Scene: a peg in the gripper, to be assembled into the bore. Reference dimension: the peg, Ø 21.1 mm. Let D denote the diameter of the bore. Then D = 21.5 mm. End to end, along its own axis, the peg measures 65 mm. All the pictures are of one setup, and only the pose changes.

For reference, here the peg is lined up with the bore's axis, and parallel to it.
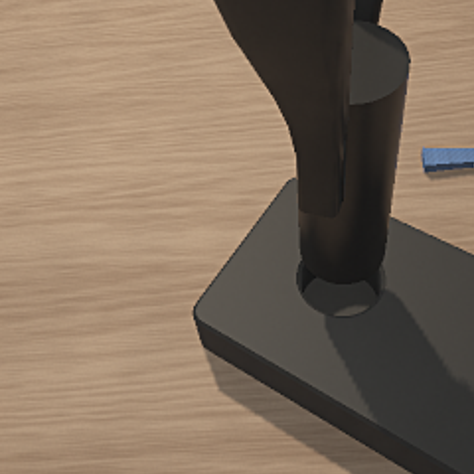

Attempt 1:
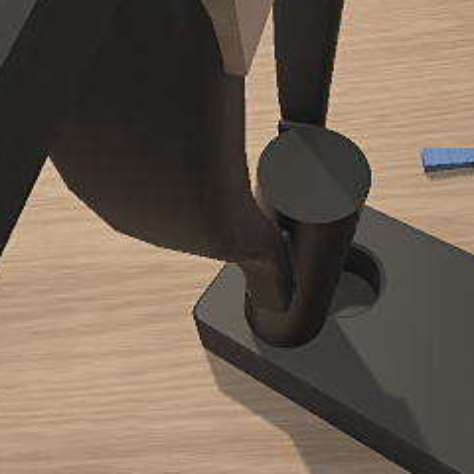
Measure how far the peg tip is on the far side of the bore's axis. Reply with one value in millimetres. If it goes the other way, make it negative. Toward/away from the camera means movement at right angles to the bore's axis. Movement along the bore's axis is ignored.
-10.9

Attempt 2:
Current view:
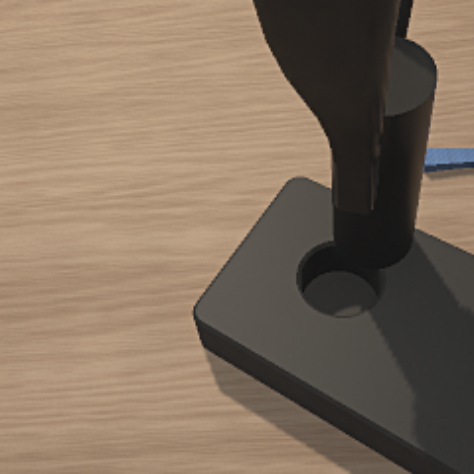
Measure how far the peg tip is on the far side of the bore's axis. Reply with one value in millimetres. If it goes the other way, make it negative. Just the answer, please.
12.2

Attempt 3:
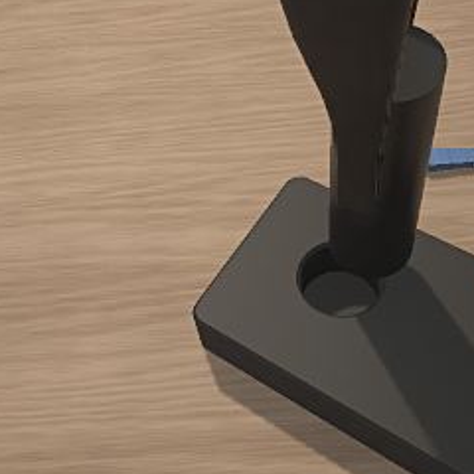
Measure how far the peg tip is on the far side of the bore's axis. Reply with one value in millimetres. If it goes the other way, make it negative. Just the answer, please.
4.7

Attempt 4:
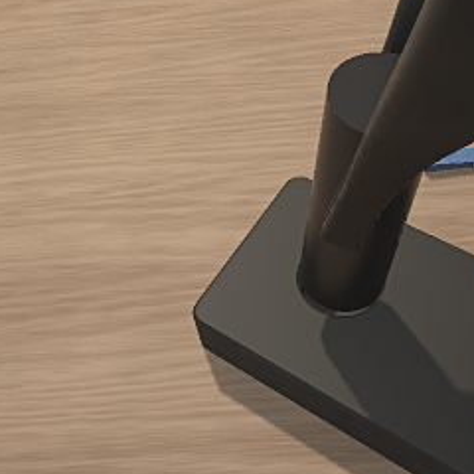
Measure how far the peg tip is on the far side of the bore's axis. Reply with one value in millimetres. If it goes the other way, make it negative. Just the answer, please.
-5.9

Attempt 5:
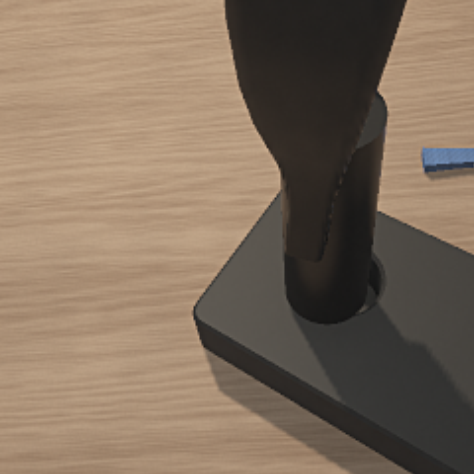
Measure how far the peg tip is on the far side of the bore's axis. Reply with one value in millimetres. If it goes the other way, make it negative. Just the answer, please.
-5.1

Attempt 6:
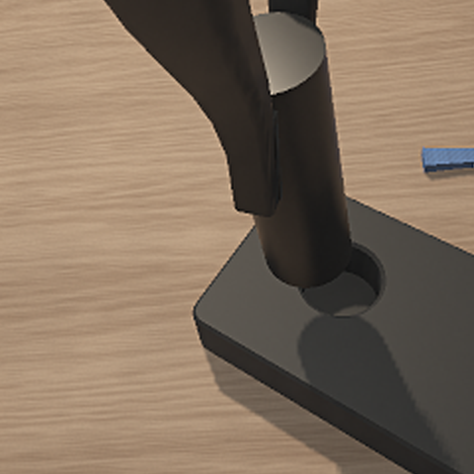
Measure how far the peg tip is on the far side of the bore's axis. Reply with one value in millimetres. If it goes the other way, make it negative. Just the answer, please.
-4.2

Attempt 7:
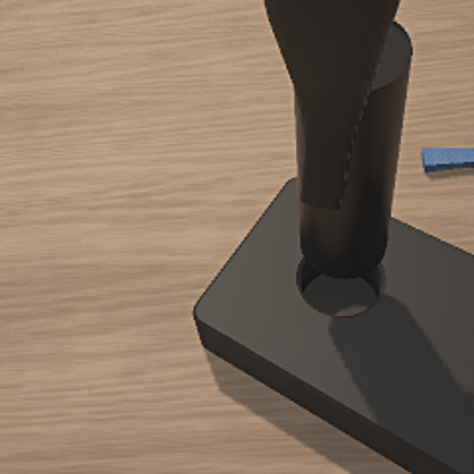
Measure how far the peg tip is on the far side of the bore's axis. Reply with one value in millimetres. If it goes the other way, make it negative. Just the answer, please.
0.0
